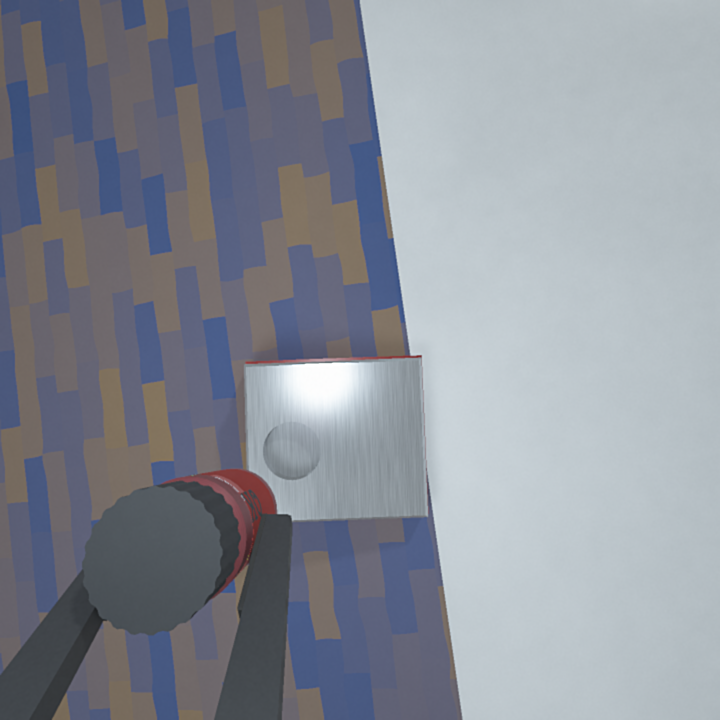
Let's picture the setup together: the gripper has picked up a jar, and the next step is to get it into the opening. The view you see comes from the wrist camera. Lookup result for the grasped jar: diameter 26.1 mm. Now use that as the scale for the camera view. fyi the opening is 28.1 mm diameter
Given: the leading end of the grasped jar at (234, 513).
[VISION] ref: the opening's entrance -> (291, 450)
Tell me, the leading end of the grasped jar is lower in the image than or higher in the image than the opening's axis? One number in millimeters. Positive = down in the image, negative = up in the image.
+4.3

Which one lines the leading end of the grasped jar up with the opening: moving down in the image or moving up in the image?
Up

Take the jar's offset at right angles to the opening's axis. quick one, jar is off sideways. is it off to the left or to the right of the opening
to the left

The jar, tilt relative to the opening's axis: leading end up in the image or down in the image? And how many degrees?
Down, 10°

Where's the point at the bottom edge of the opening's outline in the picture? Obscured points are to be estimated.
(291, 480)

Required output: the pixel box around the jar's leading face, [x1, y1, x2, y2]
[197, 474, 271, 552]

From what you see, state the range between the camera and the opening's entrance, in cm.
21.0 cm

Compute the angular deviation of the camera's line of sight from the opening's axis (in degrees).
14°

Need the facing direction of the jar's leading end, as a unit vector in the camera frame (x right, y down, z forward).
[-0.01, 0.20, 0.98]
